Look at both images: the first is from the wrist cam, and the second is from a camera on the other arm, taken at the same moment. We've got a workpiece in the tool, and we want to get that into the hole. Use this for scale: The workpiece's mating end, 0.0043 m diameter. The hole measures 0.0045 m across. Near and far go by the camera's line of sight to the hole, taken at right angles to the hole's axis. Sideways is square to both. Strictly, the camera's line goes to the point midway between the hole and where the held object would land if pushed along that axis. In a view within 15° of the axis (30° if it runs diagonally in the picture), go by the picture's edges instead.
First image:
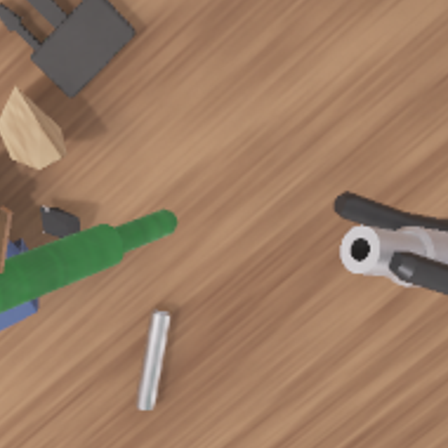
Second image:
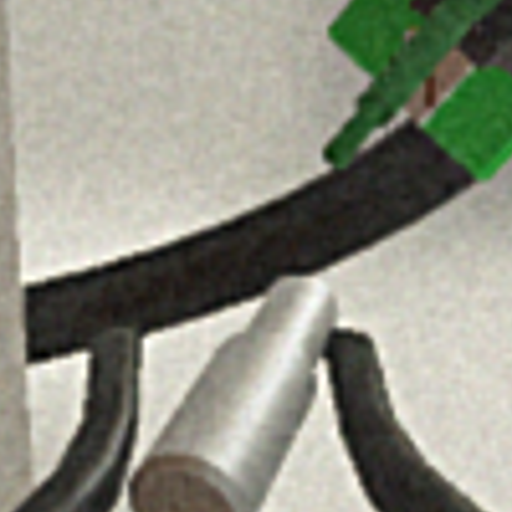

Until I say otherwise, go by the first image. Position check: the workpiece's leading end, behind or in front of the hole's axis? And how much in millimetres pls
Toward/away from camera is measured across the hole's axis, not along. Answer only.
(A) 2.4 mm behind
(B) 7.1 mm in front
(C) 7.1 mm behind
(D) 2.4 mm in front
C
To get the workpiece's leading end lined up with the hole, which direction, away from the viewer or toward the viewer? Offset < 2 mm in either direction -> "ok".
Toward
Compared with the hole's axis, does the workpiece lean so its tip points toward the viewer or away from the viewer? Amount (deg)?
Away, 6°
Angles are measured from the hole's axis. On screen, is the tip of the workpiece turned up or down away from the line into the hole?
up
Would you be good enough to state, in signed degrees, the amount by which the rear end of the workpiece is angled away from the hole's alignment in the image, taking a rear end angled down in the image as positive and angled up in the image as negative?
+20°
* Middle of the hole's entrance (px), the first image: [360, 249]
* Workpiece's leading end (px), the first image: [170, 220]
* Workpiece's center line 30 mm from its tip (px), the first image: [31, 274]
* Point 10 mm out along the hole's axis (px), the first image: [327, 245]
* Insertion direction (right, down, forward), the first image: [0.69, 0.00, 0.72]
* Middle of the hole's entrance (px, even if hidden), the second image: [302, 310]
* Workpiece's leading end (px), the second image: [331, 159]
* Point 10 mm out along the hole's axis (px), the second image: [322, 274]
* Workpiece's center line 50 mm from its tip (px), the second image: [459, 9]
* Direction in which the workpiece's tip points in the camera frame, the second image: [-0.54, 0.56, -0.63]
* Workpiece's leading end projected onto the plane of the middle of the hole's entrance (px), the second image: [248, 283]
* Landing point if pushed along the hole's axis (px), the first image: [330, 242]
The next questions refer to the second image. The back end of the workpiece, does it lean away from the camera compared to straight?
No
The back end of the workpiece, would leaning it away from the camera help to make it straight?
Yes
